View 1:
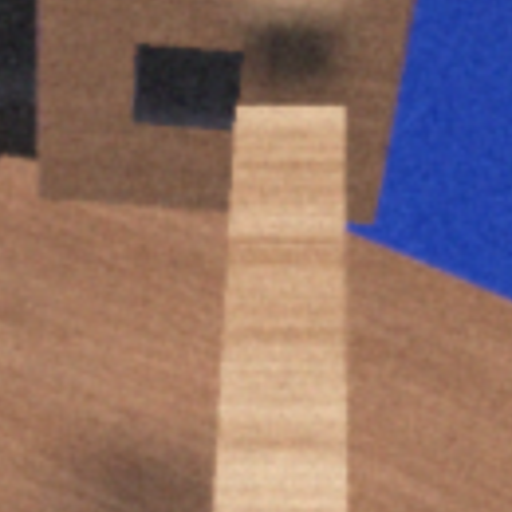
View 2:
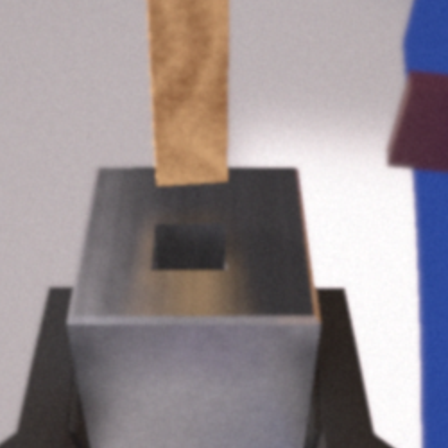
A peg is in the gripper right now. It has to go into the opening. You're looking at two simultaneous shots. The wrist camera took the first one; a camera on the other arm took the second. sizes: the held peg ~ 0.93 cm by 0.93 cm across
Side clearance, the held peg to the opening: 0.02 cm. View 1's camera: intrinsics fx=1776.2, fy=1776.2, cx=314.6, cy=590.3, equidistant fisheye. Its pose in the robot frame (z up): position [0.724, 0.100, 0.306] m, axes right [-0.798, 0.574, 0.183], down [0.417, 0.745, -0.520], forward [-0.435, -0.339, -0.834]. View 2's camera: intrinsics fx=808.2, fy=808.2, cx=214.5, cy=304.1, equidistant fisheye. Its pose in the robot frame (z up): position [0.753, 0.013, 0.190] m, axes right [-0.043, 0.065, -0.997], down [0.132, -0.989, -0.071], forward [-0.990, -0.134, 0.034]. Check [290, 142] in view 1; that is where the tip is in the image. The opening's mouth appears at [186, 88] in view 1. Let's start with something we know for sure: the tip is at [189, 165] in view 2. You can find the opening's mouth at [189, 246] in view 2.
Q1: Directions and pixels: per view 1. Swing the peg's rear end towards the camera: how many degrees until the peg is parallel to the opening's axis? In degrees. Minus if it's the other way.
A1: 0.0
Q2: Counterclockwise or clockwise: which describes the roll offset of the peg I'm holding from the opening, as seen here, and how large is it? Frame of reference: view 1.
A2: Counterclockwise, 6.0°.
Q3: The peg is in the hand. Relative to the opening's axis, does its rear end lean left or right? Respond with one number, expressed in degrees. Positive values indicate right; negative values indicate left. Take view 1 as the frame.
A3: 0.2
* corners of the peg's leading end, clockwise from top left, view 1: [241, 106], [339, 106], [338, 177], [243, 176]
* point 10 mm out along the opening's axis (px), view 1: [179, 162]
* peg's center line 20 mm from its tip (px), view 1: [286, 307]
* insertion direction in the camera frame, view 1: [0.01, -0.83, 0.55]
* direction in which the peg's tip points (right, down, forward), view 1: [0.01, -0.83, 0.55]
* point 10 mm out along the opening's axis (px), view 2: [187, 185]
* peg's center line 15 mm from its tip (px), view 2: [187, 68]
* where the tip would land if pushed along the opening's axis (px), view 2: [190, 202]
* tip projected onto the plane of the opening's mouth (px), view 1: [292, 96]
